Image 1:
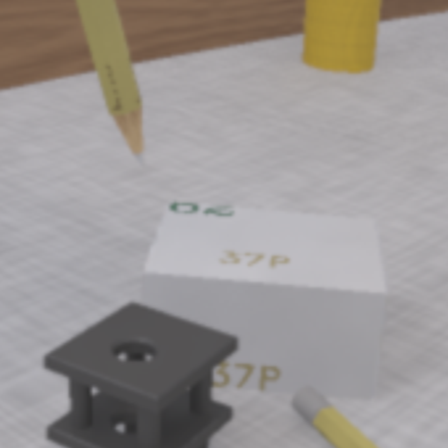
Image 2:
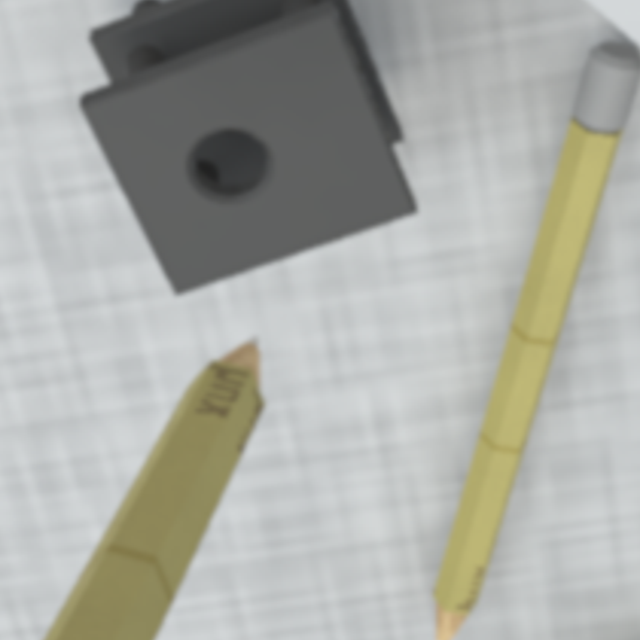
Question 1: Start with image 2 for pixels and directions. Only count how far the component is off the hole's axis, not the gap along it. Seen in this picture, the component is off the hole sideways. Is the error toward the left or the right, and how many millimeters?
Toward the right, 2 mm

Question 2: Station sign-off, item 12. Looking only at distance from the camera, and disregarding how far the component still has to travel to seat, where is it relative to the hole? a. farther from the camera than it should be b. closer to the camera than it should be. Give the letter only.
b

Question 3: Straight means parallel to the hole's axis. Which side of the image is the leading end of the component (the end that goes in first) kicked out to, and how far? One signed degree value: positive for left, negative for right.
-13°

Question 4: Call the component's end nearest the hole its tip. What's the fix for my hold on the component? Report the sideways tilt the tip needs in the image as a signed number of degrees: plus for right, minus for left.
-13°

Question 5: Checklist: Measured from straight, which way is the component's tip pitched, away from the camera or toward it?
The tip is pitched 10° away from the camera.
